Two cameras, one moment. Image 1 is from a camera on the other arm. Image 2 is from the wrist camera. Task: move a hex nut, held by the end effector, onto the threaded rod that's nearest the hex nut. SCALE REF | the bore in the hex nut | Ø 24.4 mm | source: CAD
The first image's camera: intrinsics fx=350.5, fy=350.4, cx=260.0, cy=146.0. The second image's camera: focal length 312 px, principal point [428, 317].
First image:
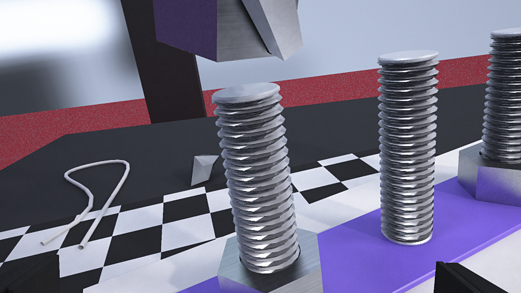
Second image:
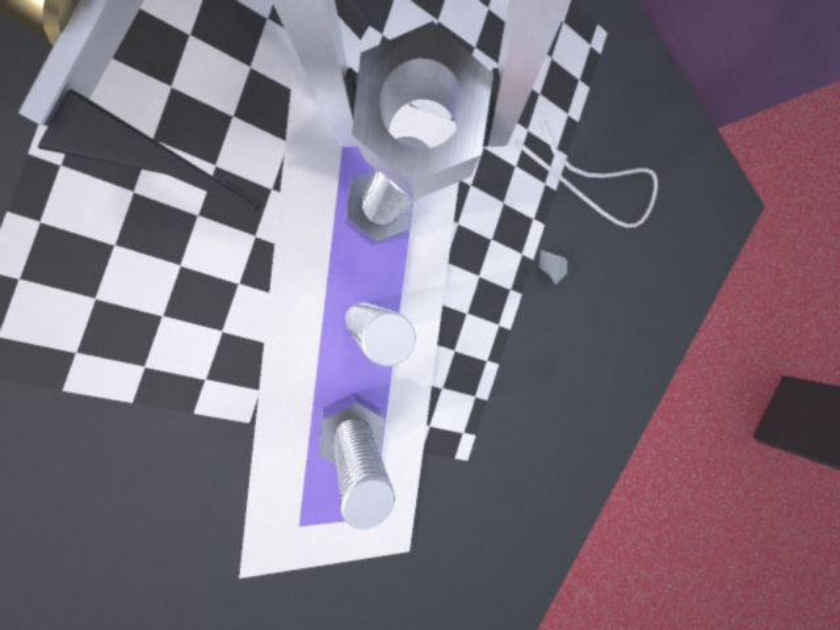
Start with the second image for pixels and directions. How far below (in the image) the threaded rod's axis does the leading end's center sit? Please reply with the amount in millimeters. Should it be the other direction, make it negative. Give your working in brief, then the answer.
Leading end at [423, 136], threaded rod at [412, 165]
Gap along the axis ≈ 17.6 mm
Pushed straight on, it lands at [409, 156]
Its miss has a component of 8.9 px up in the image
Scale that way ≈ 2.55 px/mm
Offset = 8.9 / 2.55 = 3.5 mm
Answer: -3.5

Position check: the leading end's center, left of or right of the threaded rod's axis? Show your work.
Leading end at [423, 136], threaded rod at [412, 165]
Gap along the axis ≈ 17.6 mm
Pushed straight on, it lands at [409, 156]
Its miss has a component of 2.9 px left
Scale that way ≈ 2.37 px/mm
Offset = 2.9 / 2.37 = 1.2 mm
Answer: Left
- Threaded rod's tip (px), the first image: [245, 89]
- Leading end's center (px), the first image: [229, 35]
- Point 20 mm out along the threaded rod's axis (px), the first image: [236, 26]
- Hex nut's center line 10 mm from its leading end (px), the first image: [230, 1]
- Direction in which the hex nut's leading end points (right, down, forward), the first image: [-0.08, 0.81, 0.58]
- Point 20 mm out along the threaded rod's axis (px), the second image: [428, 144]
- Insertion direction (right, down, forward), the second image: [-0.33, -0.09, 0.94]
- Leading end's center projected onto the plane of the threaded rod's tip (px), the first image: [238, 92]
